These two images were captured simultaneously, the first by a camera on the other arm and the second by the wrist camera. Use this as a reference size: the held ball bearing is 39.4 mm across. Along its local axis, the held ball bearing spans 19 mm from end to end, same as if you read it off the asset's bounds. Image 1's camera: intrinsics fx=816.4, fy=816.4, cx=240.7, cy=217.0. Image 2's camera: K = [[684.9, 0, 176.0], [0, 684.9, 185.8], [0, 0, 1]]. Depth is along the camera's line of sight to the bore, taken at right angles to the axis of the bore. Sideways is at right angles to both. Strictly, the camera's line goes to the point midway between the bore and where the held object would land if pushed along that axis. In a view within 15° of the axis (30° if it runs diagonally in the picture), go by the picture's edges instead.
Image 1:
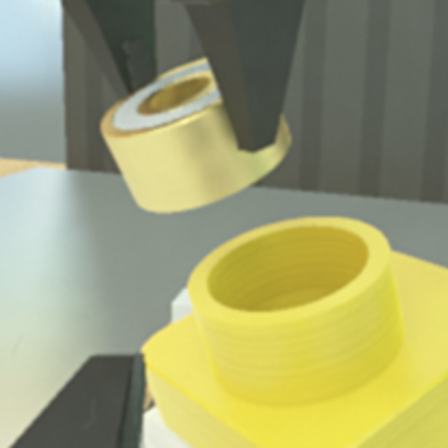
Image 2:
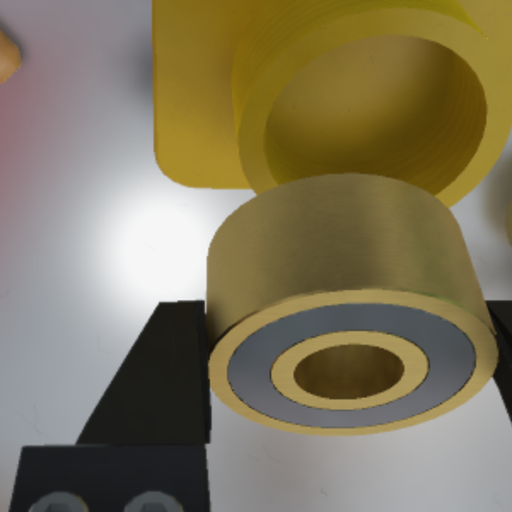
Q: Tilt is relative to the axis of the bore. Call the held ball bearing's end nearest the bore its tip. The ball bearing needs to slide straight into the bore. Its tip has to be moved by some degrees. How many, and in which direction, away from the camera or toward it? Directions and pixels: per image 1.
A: 3 degrees, toward the camera.
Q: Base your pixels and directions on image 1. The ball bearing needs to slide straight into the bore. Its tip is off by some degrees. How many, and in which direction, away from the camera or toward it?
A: 3 degrees, away from the camera.
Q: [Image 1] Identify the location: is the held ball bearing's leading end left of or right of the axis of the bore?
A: Left
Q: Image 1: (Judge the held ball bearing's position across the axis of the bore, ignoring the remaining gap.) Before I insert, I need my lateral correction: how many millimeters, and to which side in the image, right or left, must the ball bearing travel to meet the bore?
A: 11.1 mm, right
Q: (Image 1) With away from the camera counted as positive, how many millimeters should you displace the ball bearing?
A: -6.8 mm
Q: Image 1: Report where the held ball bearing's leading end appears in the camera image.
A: x=212, y=165
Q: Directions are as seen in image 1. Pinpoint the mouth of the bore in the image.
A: x=286, y=265
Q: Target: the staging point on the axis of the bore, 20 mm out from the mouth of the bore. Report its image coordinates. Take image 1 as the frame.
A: x=268, y=191
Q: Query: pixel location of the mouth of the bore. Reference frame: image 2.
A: x=373, y=136
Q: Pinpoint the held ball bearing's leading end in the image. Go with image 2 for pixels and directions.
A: x=331, y=262
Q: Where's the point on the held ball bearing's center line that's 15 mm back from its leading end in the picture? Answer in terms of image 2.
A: x=344, y=346
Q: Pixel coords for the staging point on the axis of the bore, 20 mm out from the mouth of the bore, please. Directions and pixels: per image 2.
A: x=400, y=204
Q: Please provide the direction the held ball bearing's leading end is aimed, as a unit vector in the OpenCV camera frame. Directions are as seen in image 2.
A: [0.04, -0.71, 0.70]
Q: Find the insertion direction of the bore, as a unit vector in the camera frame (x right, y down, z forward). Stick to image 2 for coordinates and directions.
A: [0.01, -0.61, 0.79]
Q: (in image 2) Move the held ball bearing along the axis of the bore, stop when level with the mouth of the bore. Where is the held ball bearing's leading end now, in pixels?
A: x=306, y=161
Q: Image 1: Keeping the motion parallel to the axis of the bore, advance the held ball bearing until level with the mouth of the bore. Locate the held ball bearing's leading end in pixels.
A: x=239, y=264
